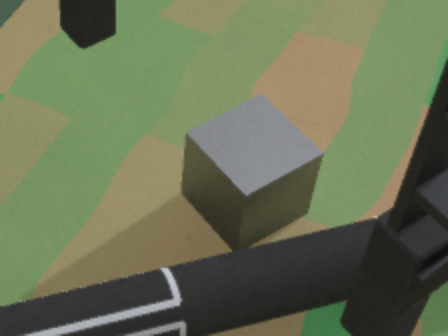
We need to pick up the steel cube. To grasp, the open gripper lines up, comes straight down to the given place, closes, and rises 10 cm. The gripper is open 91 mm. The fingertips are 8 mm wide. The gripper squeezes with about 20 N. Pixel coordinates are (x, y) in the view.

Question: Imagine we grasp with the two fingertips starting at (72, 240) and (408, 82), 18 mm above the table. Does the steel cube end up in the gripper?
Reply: Yes
